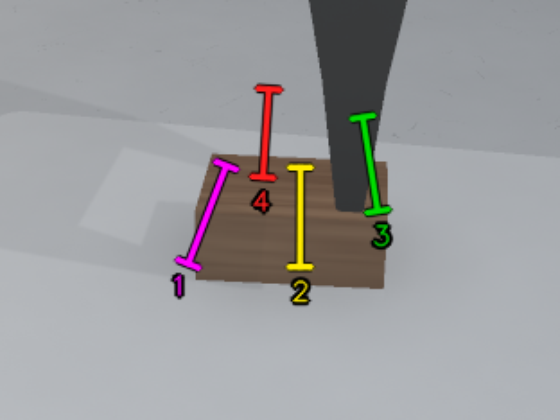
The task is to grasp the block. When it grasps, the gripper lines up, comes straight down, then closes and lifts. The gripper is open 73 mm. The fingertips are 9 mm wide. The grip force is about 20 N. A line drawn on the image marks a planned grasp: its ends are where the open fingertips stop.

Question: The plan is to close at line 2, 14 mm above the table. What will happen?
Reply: It's held firmly, and lifts cleanly.
